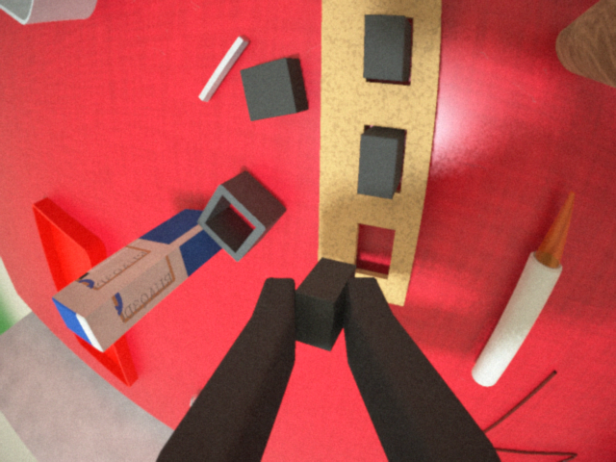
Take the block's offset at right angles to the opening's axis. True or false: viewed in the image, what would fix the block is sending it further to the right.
True

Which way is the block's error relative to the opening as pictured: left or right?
Left

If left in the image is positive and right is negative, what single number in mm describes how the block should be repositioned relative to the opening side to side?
-6.5 mm

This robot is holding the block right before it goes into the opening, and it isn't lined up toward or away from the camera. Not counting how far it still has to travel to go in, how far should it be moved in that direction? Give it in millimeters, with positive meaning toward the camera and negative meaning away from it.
+2.6 mm

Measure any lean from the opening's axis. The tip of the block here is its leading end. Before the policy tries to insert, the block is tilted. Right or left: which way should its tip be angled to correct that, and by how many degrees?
Left, 2 degrees

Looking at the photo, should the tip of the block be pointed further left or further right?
It should be pointed further left.

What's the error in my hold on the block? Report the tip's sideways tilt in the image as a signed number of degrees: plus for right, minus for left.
2°
